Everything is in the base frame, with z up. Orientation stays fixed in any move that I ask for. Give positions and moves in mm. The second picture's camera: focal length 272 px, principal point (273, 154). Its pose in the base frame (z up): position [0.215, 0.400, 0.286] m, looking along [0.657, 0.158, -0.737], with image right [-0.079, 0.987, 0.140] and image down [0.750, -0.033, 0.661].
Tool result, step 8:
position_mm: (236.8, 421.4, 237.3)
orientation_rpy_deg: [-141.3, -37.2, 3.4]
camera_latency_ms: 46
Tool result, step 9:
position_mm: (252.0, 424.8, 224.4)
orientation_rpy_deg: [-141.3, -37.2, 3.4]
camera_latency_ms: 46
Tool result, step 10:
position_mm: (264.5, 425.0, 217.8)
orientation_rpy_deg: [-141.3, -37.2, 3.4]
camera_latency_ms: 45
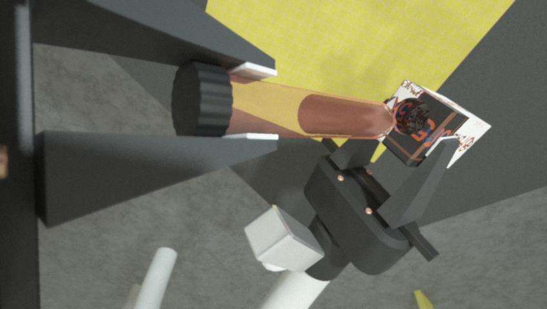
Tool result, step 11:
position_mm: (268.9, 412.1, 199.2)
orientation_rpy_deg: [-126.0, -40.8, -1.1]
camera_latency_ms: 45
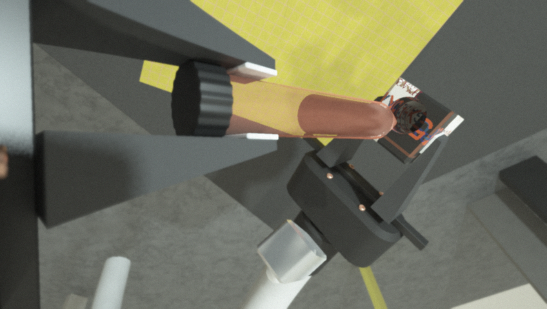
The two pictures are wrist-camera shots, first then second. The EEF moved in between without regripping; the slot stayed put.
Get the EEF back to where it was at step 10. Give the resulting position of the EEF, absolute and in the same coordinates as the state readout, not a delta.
(264.5, 425.0, 217.8)
